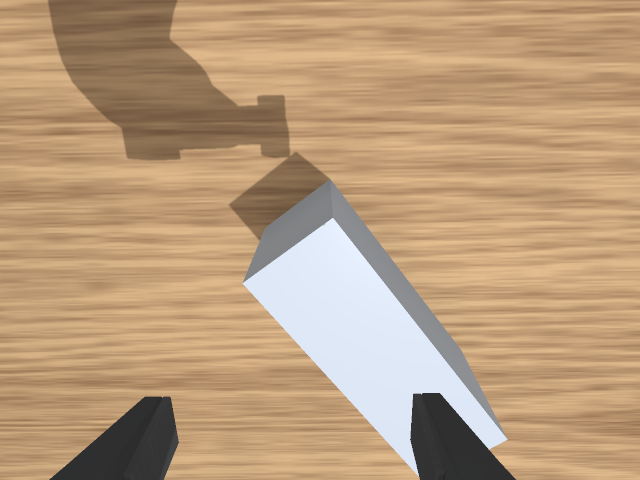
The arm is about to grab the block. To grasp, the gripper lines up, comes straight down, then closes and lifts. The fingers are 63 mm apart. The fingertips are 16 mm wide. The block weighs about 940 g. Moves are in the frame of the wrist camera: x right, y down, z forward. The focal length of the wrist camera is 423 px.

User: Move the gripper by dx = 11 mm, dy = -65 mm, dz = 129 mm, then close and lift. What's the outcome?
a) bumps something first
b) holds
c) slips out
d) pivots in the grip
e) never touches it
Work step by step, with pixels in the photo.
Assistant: Open fingertips: [271, 211] and [381, 208]
Their height above the table: 67 mm
Way in: clear.
The fingers overlap it by 28 mm from their tips.
They meet a corner or a slope.
That's too steep for friction to hold.
Answer: c
